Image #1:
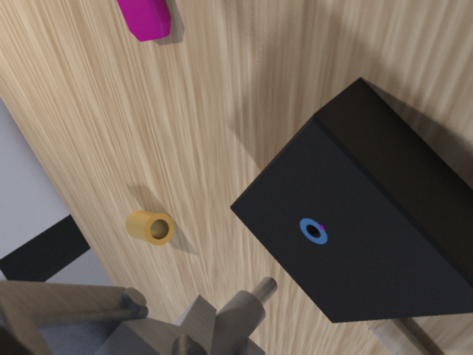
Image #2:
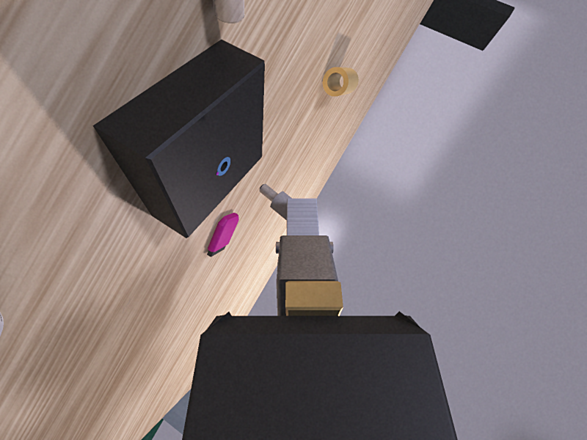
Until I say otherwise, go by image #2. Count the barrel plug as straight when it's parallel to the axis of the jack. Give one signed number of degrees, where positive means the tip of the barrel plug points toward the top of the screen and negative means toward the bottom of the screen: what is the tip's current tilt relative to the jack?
8
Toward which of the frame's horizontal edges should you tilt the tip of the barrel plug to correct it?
Toward the bottom edge
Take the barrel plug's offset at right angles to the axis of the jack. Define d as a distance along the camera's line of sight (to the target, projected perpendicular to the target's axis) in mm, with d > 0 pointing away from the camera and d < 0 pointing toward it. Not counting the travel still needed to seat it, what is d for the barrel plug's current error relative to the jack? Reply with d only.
-1
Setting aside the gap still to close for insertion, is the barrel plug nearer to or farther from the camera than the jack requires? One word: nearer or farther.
nearer
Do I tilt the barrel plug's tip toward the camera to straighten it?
Yes.
